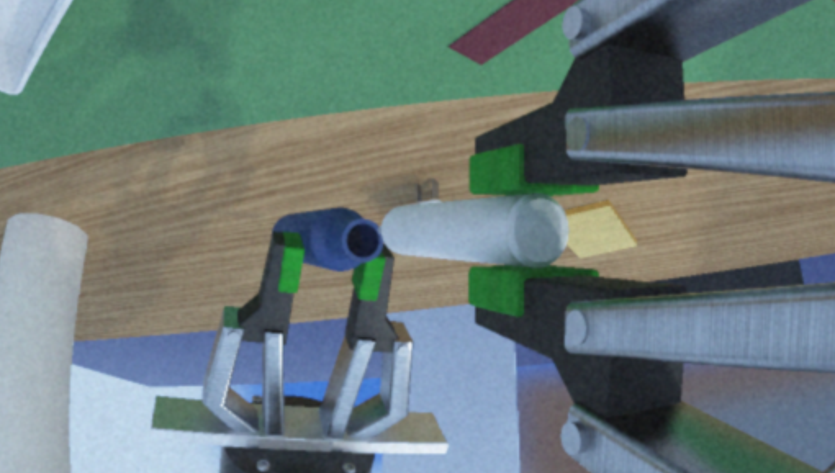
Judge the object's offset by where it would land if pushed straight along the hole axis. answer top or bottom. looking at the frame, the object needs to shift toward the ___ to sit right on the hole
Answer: bottom

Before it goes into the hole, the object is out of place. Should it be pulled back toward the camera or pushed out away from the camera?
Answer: Pulled back

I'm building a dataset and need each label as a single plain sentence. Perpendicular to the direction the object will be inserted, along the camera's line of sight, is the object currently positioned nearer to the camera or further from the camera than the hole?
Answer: It is positioned further from the camera.
